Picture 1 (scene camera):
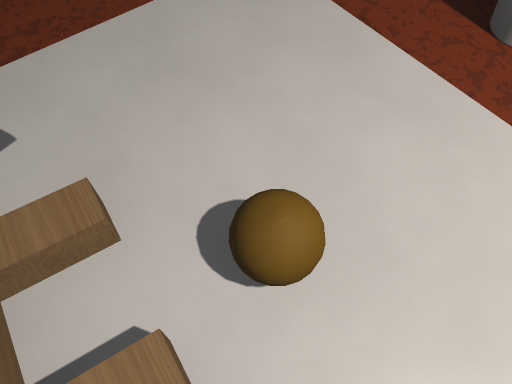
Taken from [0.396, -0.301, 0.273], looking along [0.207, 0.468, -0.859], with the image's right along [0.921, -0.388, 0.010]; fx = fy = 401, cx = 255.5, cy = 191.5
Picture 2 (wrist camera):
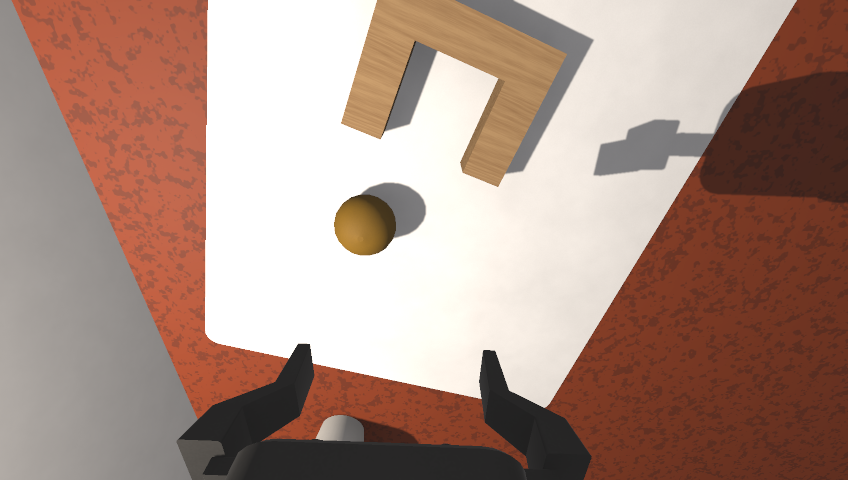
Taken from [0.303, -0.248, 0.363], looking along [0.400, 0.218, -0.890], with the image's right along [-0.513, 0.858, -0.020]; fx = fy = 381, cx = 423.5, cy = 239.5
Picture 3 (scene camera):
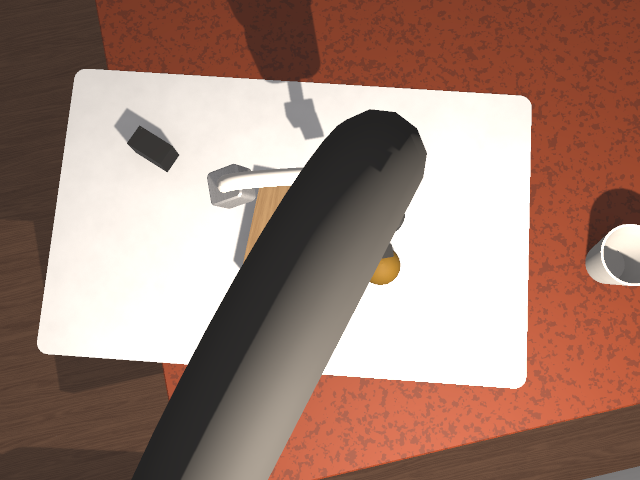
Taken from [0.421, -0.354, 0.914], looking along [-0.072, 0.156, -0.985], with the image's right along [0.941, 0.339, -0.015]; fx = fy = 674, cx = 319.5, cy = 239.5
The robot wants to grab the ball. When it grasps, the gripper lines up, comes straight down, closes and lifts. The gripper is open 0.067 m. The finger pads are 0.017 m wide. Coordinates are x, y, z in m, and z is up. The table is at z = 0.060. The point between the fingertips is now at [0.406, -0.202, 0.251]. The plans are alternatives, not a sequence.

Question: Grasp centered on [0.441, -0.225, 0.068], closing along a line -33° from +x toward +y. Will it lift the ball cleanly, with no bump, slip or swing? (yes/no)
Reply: yes

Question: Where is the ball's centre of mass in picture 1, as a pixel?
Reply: [276, 236]

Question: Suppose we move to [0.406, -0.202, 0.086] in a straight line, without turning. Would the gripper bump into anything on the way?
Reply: Yes.

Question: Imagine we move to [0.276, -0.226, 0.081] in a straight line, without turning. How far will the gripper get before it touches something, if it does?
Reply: About 0.206 m

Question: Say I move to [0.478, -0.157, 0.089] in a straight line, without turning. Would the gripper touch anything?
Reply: No

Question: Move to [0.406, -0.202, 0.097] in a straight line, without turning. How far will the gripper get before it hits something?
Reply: About 0.144 m
